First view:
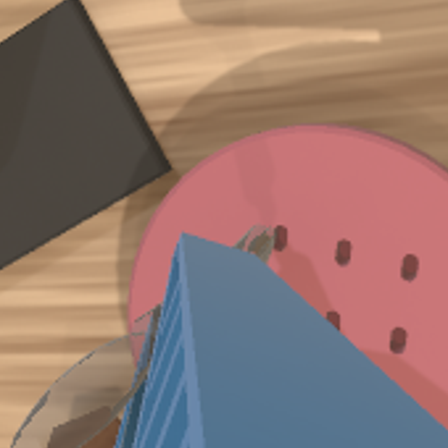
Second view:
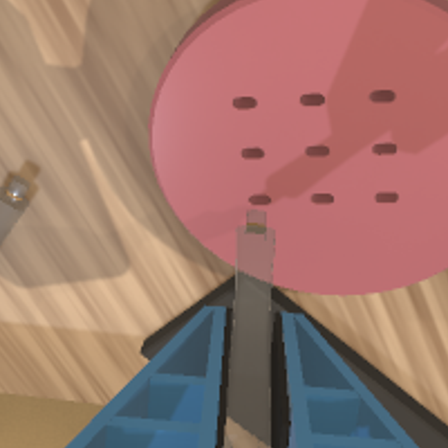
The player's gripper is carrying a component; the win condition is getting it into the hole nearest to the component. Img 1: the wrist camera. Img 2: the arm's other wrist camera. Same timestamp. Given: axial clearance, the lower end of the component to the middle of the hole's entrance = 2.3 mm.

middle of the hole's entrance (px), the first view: (279, 238)
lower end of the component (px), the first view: (269, 237)
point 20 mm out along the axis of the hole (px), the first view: (251, 265)
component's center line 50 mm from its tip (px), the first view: (135, 355)
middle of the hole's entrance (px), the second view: (259, 200)
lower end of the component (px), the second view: (256, 213)
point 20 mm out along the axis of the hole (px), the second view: (244, 271)
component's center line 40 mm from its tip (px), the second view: (248, 396)
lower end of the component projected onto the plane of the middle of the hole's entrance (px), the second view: (258, 205)
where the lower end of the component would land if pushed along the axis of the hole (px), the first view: (272, 234)
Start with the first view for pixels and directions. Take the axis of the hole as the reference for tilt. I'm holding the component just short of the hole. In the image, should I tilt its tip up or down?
Down
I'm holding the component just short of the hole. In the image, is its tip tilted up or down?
Up
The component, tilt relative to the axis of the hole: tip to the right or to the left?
right
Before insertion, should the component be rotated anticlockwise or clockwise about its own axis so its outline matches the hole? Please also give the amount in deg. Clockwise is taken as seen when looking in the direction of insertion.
Unclear from this view: somewhere between 11° clockwise and 17° anticlockwise. A closer look or another angle would help.
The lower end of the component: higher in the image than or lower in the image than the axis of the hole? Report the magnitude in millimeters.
higher, 1 mm
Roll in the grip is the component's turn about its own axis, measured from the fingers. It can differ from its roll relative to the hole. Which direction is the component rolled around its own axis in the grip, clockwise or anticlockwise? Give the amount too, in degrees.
Unclear from this view: probably between 9° clockwise and 19° anticlockwise. I'd look again from closer, or from another side.
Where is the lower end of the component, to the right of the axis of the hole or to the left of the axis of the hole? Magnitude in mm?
left, 1 mm
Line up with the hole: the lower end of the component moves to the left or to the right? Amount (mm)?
right, 1 mm
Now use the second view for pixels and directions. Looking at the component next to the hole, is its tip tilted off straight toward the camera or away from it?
Its tip is tilted off toward the camera.
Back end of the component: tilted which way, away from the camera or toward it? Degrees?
Away from the camera, 3°
